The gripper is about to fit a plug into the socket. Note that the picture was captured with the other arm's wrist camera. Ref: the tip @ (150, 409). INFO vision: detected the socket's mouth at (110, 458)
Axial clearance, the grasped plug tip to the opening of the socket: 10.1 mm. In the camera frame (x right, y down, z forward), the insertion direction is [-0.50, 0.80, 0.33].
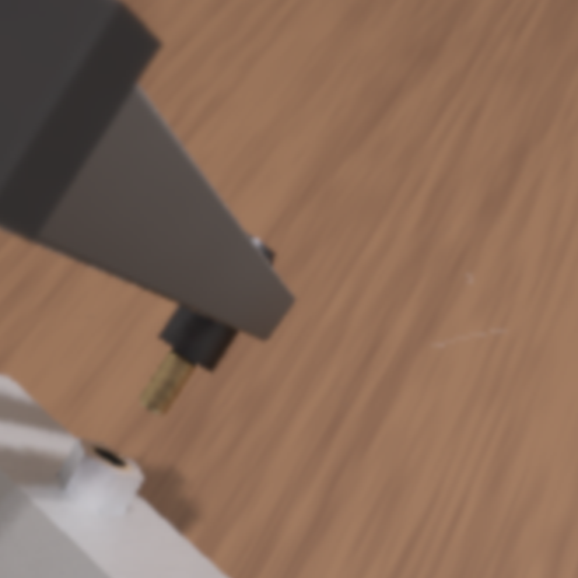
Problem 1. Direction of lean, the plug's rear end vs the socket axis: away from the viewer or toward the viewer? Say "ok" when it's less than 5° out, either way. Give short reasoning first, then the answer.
If it were straight, the plug would be seen about 76° from end-on
It's seen about 84° from end-on
Its rear end leans 84 - 76 = 8° away from the viewer, so its tip points toward the viewer
Answer: Away
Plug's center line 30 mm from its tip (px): (247, 257)
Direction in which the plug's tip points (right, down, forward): [-0.55, 0.81, 0.19]
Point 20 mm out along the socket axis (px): (167, 357)
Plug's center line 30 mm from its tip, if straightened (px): (238, 252)
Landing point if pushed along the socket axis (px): (122, 459)
